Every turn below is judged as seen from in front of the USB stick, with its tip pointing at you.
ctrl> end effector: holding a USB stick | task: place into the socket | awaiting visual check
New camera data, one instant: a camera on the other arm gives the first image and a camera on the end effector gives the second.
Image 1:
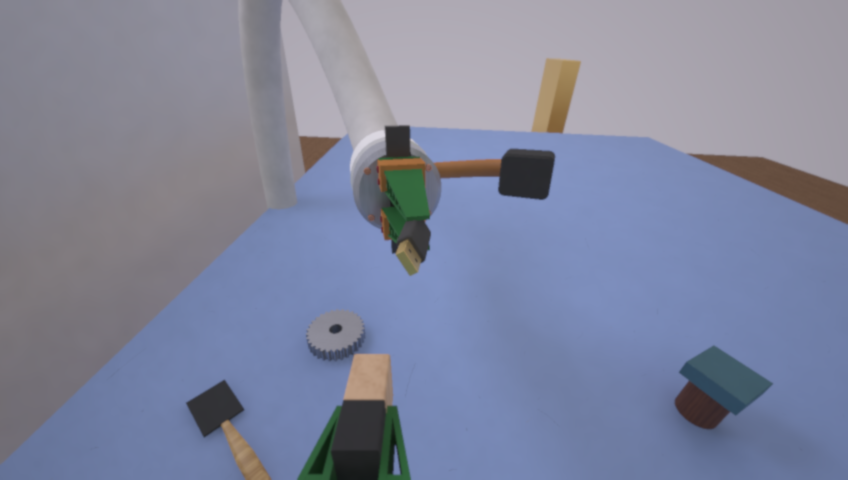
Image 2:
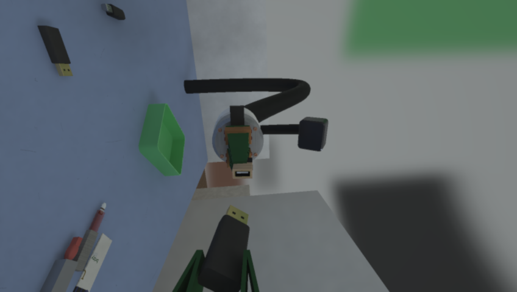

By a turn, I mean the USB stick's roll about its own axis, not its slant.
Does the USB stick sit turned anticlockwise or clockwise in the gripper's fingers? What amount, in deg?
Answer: 30.8 degrees anticlockwise
